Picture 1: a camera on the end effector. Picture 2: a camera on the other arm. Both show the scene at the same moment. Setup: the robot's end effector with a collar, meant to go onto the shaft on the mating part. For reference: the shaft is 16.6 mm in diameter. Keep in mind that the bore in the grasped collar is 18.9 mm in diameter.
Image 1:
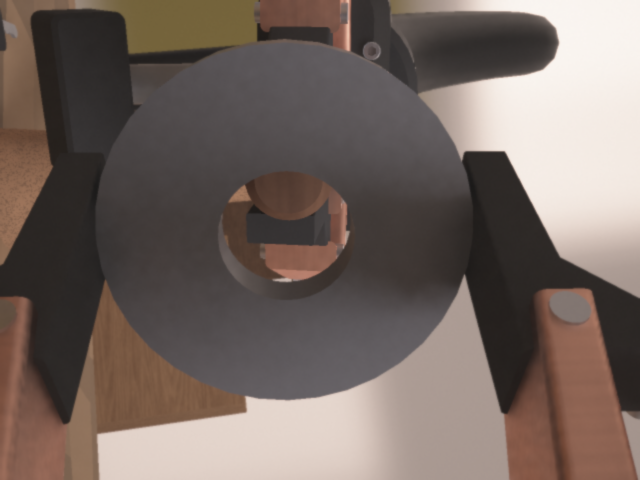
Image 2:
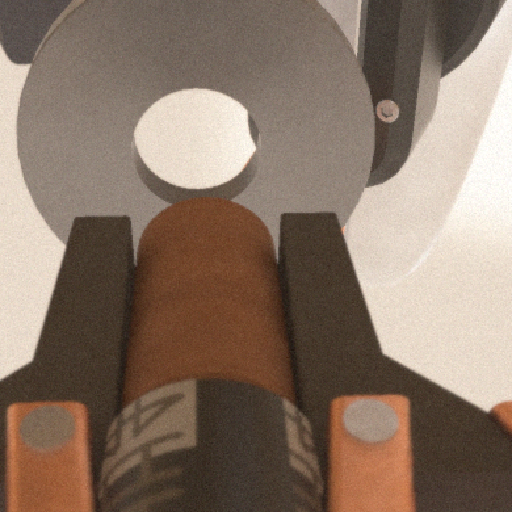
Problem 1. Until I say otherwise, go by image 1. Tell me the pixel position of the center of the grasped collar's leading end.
(286, 222)
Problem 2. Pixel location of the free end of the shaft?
(288, 181)
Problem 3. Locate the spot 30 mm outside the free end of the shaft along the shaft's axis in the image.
(286, 235)
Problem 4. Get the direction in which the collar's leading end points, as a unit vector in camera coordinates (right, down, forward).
[-0.05, -0.34, 0.94]
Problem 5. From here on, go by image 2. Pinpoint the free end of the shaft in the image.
(206, 249)
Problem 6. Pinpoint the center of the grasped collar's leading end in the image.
(197, 151)
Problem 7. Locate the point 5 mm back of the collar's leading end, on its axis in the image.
(196, 137)
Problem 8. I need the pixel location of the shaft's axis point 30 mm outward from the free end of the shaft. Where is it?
(204, 143)
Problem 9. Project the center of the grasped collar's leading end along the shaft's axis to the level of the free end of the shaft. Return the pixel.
(197, 249)
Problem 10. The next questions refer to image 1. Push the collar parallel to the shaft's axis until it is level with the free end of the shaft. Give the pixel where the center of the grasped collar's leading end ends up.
(288, 175)
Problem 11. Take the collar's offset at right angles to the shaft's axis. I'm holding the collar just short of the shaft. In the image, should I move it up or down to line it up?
down
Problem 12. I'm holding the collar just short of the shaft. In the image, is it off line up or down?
up
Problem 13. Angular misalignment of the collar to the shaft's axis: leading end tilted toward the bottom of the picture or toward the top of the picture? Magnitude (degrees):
0°
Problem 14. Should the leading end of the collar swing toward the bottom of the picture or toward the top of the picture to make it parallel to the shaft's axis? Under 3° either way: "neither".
neither
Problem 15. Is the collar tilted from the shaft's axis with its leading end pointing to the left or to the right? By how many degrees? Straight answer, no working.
1° left
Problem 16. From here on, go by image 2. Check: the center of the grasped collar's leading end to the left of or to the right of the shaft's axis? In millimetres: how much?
1 mm left
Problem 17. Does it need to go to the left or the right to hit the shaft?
right
